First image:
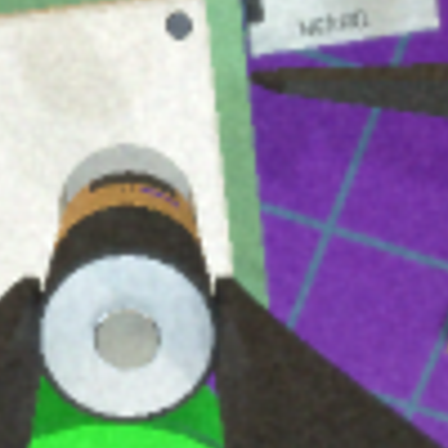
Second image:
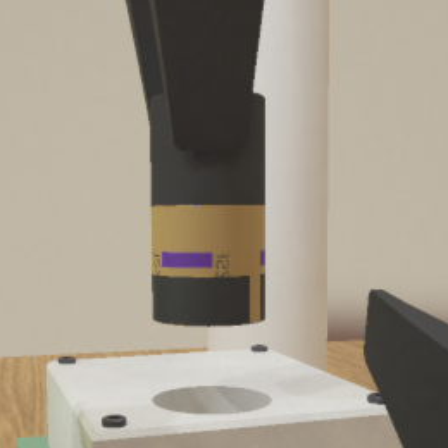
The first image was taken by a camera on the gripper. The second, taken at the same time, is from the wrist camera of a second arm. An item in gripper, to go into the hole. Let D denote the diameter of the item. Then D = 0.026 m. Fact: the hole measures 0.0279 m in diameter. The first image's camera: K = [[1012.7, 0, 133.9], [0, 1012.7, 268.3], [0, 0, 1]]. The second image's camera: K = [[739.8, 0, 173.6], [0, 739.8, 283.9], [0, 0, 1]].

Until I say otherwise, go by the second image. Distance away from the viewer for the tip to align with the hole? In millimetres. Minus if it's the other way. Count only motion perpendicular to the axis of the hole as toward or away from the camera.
+0.5
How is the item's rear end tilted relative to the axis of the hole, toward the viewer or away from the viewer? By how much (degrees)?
0.0 deg
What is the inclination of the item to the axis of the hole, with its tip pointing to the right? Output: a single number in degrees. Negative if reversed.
0.0
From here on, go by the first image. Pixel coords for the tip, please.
[128, 240]
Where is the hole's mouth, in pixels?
[127, 212]
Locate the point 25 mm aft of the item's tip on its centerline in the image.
[128, 281]
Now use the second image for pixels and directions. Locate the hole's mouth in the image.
[211, 399]
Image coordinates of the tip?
[208, 319]
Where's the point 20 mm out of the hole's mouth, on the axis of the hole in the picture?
[211, 313]
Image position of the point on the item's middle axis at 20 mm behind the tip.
[208, 232]
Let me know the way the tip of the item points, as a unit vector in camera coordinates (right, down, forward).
[0.01, 1.00, 0.08]
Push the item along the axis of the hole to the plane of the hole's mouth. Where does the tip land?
[209, 399]
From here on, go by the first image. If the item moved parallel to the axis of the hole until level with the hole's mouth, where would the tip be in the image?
[129, 215]
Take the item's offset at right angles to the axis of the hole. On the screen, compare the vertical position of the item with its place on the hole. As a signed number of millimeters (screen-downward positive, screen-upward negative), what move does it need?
-0.6 mm
